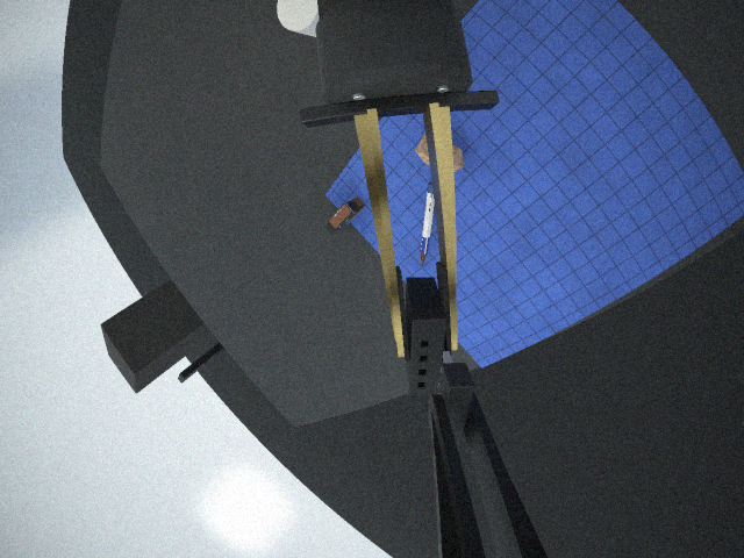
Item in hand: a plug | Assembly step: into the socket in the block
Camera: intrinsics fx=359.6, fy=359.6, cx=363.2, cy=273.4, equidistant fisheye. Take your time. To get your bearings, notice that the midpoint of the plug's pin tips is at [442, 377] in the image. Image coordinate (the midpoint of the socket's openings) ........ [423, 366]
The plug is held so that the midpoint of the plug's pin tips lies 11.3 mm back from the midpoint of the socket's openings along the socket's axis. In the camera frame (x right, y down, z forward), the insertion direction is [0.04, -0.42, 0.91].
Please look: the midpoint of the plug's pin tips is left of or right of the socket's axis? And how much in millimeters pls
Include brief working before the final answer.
Leading end at [442, 377], socket at [423, 366]
Gap along the axis ≈ 11.3 mm
Pushed straight in, it lands at [438, 360]
Its miss has a component of 16.0 px right
Scale that way ≈ 2.23 px/mm
Offset = 16.0 / 2.23 = 7.2 mm
So: 7.2 mm right
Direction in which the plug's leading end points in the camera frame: [0.00, -0.36, 0.93]
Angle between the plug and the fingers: 1°
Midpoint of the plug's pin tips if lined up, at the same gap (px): [425, 382]
